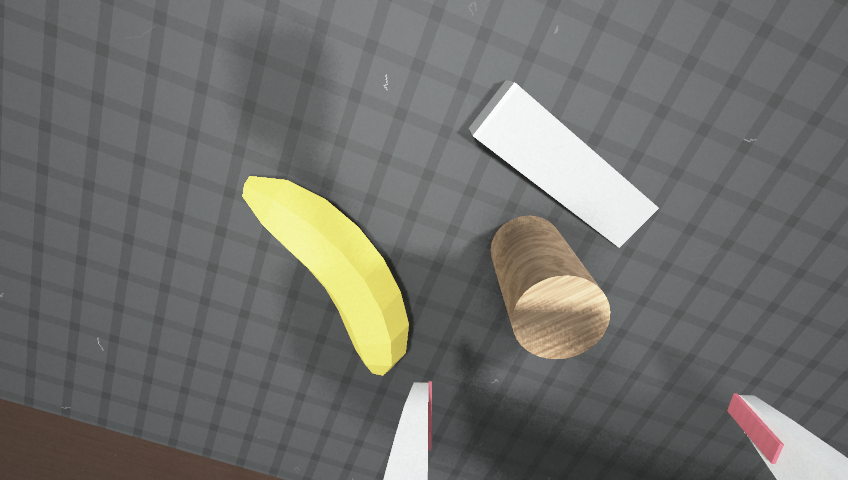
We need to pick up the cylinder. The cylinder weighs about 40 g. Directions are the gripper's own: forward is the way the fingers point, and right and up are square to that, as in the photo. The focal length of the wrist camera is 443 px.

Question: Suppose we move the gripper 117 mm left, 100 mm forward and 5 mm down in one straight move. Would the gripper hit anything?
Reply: Yes

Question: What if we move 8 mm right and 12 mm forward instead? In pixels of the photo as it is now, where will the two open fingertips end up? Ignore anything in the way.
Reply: [455, 366] and [731, 376]

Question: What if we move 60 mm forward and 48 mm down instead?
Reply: [428, 382] and [618, 389]
